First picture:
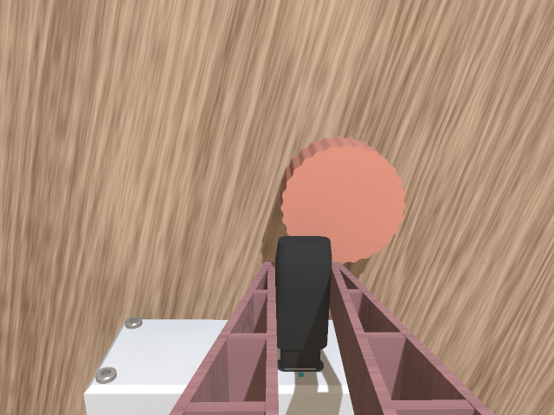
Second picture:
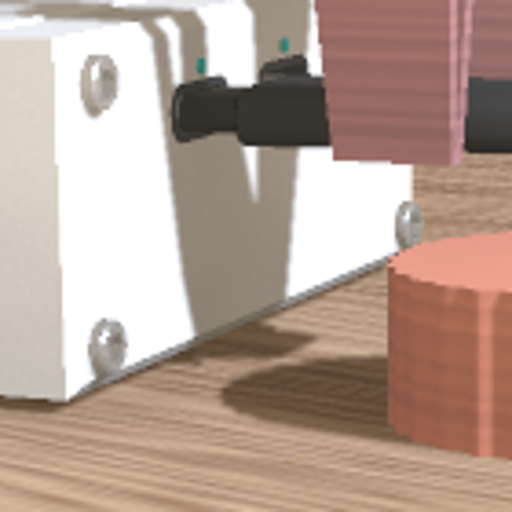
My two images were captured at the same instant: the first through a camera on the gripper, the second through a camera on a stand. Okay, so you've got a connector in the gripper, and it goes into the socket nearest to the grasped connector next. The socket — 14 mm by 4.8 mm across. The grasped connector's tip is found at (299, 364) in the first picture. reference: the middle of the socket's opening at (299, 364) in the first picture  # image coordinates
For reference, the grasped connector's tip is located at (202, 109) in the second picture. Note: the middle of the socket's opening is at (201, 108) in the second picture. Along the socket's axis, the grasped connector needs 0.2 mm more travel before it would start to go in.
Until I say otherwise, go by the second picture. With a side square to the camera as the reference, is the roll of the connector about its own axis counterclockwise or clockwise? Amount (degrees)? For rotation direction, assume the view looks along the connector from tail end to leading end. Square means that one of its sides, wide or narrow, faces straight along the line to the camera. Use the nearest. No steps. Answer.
counterclockwise, 7°
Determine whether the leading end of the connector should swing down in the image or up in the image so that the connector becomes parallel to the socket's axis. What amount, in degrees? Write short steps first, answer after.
Leading end at (202, 109)
30 mm back along its center line: (432, 113)
If it were straight, that would be at (432, 114)
The difference has a component of 0.4 px up in the image
At about 8.58 px/mm, that's 0.4 / 8.58 = 0.0 mm
Its tail end leans asin(0.0 / 30) = 0° that way
Answer: 0°
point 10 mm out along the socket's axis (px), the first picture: (300, 340)
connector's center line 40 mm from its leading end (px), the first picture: (303, 259)
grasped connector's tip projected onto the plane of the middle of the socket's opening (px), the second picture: (201, 108)
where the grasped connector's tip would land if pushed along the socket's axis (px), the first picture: (299, 364)
